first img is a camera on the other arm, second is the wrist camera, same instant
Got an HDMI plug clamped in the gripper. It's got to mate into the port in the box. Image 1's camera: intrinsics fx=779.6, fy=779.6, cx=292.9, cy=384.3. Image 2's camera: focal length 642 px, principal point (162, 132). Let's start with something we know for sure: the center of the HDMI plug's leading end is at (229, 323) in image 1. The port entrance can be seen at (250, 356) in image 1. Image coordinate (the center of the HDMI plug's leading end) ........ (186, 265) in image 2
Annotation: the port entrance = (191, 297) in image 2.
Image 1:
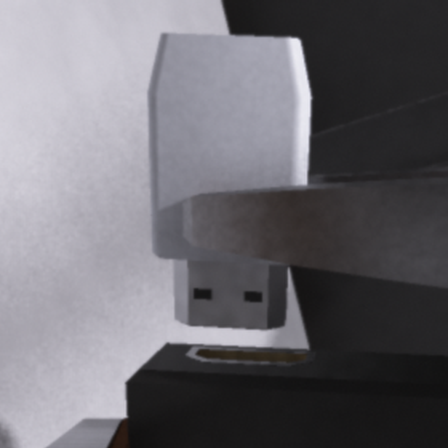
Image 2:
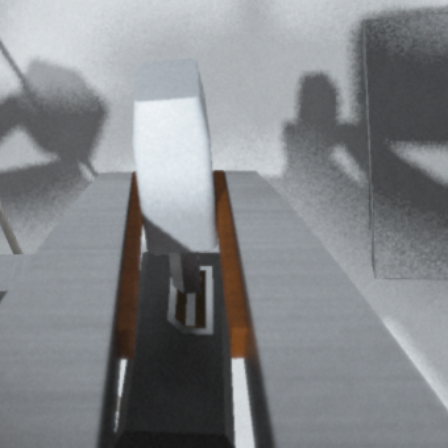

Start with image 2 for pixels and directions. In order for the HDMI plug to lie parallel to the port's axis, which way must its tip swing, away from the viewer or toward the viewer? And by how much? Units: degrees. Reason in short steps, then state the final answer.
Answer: If it were straight, the HDMI plug would be seen about 53° from end-on
It's seen about 51° from end-on
Its back end leans 53 - 51 = 2° toward the viewer, so its tip points away from the viewer
=> 2 deg toward
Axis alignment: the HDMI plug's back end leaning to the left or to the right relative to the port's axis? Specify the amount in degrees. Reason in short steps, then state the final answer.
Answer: Tip at (186, 265)
30 mm back along its center line: (169, 99)
If it were straight, that would be at (185, 96)
The difference has a component of 16.1 px to the left
At about 7.0 px/mm, that's 16.1 / 7.0 = 2.3 mm
Its back end leans asin(2.3 / 30) = 4° that way, so its tip points to the right
=> 4 deg left
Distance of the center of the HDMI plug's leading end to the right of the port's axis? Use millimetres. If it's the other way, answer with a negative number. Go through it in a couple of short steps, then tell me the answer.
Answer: Tip at (186, 265), port at (191, 297)
Gap along the axis ≈ 4.5 mm
Pushed straight in, it lands at (186, 287)
Its miss has a component of 4.7 px to the left
Scale that way ≈ 6.07 px/mm
Offset = 4.7 / 6.07 = 0.8 mm
=> -0.8
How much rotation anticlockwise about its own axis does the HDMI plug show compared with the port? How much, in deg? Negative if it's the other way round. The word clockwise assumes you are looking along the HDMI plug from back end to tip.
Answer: 3
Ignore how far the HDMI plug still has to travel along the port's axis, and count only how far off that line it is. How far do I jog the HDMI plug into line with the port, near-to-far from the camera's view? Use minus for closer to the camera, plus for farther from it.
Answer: -2.5 mm
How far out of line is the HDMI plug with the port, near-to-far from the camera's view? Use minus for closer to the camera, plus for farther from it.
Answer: +2.5 mm
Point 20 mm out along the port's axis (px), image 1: (250, 197)
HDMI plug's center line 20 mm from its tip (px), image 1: (231, 159)
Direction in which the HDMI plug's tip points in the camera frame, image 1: [-0.04, 0.92, 0.38]
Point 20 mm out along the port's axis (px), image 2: (190, 191)
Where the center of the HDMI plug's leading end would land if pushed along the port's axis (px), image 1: (230, 357)
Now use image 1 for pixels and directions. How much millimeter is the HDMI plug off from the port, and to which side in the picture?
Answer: 2.5 mm to the left
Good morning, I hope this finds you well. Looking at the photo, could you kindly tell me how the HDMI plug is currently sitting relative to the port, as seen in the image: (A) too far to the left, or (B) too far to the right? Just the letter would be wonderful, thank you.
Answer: A
